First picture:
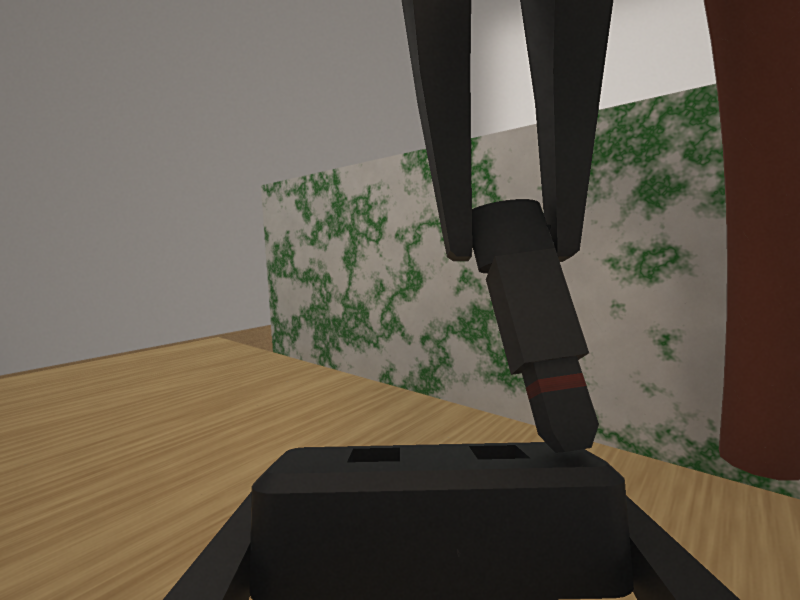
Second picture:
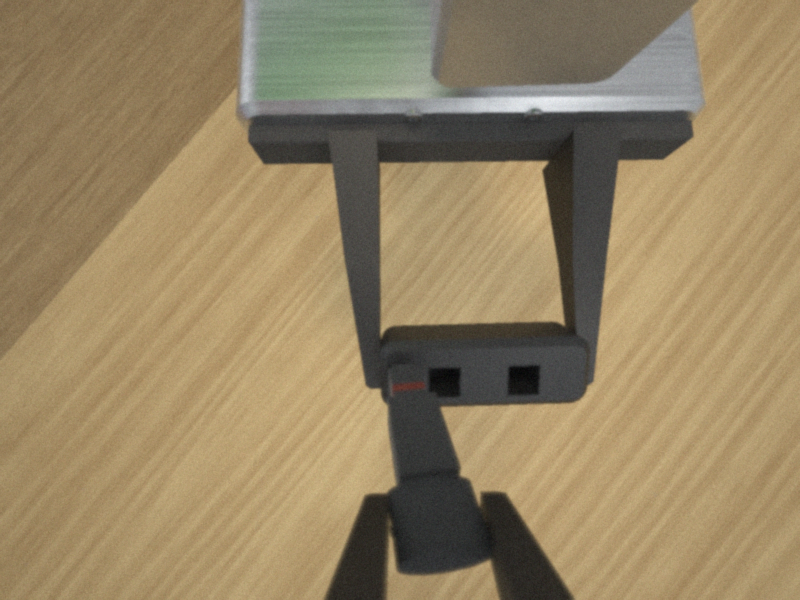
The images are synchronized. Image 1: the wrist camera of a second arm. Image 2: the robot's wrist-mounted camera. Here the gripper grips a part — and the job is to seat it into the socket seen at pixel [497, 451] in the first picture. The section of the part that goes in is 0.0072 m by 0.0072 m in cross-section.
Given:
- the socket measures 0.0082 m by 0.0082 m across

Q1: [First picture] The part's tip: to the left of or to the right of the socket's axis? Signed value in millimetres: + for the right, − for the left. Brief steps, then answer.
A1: Tip at (573, 450), socket at (497, 451)
Gap along the axis ≈ 1.0 mm
Pushed straight in, it lands at (573, 457)
Its miss has a component of 75.8 px to the right
Scale that way ≈ 6.61 px/mm
Offset = 75.8 / 6.61 = 11.5 mm
So: 11.5
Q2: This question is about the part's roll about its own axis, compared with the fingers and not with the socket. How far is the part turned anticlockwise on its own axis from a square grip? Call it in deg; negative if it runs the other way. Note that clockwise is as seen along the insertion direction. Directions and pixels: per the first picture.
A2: -1
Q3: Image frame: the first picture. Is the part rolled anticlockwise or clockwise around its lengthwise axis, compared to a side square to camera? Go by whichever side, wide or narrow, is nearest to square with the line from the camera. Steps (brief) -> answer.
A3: Across its tip, its midline runs from (560, 452) to (585, 448)
Square to the camera, that would run from (559, 452) to (587, 448)
So it's rolled about 21° anticlockwise
So: anticlockwise
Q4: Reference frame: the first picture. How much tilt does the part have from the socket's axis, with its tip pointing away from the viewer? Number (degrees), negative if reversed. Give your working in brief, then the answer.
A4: If it were straight, the part would be seen about 76° from end-on
It's seen about 89° from end-on
Its back end leans 89 - 76 = 13° away from the viewer, so its tip points toward the viewer
So: -13
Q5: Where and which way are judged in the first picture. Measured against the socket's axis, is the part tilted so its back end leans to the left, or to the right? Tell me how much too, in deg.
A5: left, 12°
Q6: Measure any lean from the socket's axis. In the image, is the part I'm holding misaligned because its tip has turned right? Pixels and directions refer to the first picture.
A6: Yes
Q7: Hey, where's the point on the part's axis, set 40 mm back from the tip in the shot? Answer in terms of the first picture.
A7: (509, 232)
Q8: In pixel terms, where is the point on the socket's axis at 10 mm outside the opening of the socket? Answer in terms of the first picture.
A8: (494, 389)
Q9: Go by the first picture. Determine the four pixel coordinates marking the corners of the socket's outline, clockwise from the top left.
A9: (468, 446), (515, 445), (530, 458), (477, 459)
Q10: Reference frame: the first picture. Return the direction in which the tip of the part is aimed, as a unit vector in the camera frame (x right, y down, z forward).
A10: [0.14, 0.91, -0.39]
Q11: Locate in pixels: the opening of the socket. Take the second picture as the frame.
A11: (444, 382)
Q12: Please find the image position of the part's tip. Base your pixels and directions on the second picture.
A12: (402, 371)
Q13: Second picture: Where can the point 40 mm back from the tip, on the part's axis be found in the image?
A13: (438, 526)
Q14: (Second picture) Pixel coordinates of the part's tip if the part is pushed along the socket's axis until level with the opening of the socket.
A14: (402, 369)
